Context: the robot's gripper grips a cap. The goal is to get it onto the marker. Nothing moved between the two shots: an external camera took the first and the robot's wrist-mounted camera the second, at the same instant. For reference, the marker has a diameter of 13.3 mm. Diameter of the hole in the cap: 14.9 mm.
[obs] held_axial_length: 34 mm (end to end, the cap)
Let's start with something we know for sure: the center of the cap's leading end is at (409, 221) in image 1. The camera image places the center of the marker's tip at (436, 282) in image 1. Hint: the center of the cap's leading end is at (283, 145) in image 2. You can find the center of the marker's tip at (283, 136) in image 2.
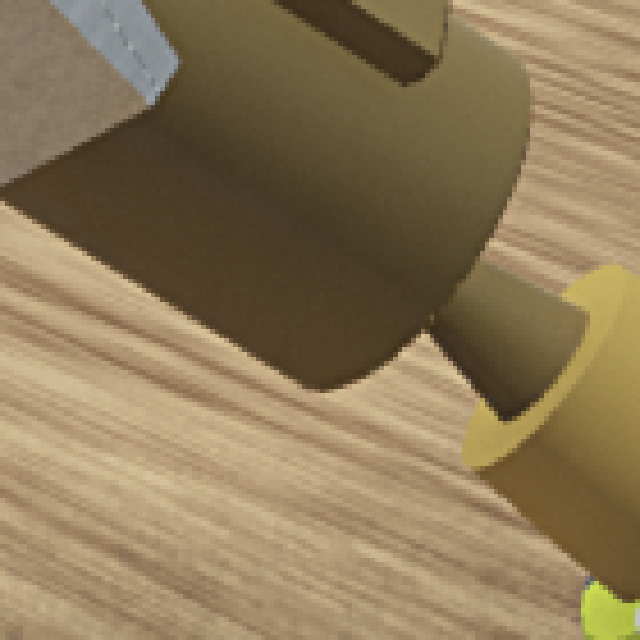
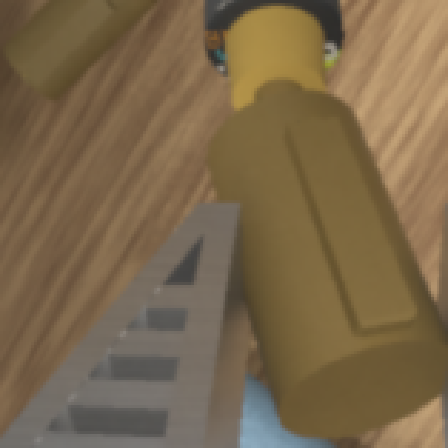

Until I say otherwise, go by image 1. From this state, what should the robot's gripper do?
Tilt the cap's back end 5° toward the top of the picture and 9° further from the camera, pivoting on its leading end. Shift the cap 1.5 mm toward the bottom of the picture and 0.8 mm further from the camera. Then slide it straight on.
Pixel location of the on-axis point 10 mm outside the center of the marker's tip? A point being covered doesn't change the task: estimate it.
(273, 154)
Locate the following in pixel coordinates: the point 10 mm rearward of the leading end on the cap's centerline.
(242, 114)
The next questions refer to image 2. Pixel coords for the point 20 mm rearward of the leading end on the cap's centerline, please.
(331, 282)
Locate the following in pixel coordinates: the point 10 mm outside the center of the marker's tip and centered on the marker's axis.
(288, 201)
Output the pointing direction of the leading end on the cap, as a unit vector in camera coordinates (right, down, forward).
[-0.29, -0.72, 0.63]
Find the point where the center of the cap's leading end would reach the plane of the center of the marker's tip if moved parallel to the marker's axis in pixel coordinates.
(282, 126)
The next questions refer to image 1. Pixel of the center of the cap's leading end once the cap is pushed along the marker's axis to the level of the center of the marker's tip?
(459, 260)
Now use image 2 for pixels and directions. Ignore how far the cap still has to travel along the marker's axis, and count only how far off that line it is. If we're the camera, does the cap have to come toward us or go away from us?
away from us
